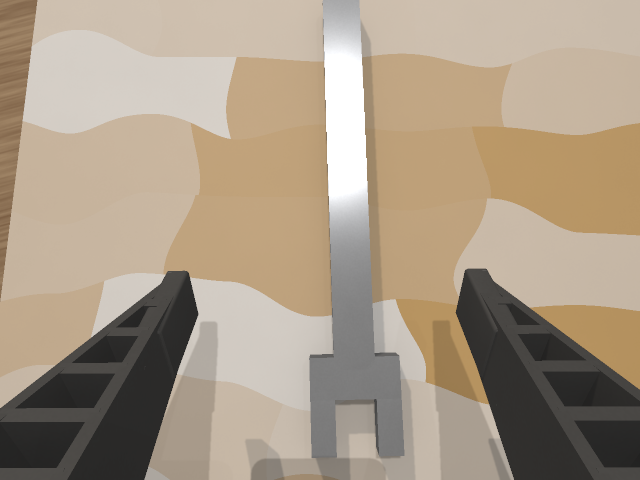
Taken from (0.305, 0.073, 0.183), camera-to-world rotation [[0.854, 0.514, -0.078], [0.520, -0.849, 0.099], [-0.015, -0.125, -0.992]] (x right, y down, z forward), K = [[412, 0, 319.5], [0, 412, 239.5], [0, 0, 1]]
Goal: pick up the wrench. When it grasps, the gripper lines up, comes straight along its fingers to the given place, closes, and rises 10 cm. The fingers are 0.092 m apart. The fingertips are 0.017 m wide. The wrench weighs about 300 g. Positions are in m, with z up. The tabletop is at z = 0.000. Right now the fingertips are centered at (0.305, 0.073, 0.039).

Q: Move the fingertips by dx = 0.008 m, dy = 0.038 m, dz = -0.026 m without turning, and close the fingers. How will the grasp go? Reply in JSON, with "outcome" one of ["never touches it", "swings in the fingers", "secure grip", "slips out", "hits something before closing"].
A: {"outcome": "secure grip"}
